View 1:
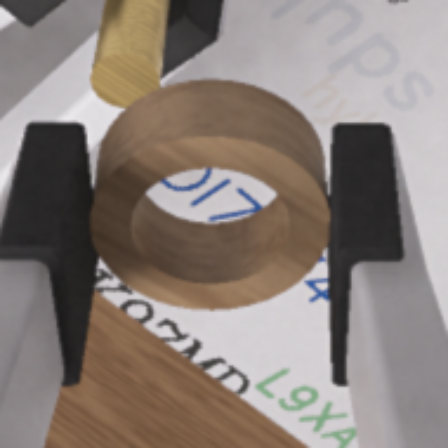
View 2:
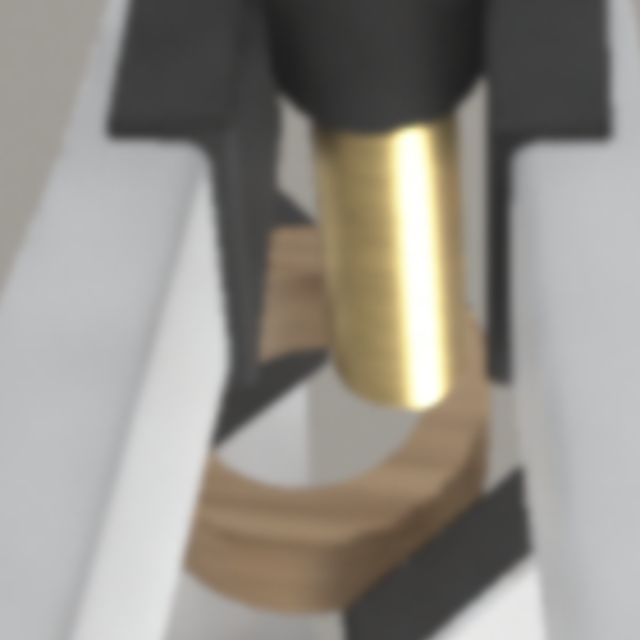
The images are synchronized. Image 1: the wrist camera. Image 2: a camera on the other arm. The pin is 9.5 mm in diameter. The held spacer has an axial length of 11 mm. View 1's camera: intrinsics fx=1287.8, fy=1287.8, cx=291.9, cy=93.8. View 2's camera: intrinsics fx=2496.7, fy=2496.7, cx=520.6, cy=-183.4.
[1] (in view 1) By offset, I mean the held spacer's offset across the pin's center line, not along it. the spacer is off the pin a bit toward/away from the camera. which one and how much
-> toward, 2.3 mm

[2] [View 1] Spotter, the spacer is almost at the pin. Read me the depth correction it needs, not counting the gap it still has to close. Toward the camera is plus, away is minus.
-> -2.3 mm

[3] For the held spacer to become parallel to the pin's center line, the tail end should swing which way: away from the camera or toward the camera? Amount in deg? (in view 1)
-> Away, 1 degree

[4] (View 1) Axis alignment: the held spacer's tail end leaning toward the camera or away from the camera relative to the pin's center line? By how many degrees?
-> Toward, 1 degree

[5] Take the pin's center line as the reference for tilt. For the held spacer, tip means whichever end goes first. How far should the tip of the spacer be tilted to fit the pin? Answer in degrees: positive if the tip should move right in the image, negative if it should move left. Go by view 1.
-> +2°
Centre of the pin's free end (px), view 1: (125, 81)
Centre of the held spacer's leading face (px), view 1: (211, 167)
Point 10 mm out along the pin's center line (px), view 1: (117, 128)
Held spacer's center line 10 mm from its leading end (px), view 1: (211, 223)
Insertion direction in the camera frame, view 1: [-0.01, -0.62, 0.78]
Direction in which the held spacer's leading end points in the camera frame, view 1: [-0.04, -0.62, 0.79]
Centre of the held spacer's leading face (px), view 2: (307, 377)
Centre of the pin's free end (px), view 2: (399, 348)
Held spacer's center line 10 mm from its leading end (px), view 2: (313, 443)
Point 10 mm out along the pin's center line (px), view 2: (405, 427)
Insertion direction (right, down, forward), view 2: [-0.01, -0.72, -0.70]
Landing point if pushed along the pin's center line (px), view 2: (291, 235)
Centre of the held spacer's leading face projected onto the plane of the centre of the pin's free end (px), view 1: (217, 78)

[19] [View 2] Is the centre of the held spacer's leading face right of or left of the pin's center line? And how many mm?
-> Left, 6.9 mm

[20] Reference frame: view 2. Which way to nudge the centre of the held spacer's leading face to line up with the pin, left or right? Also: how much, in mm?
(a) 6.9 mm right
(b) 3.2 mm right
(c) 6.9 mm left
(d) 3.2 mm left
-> a
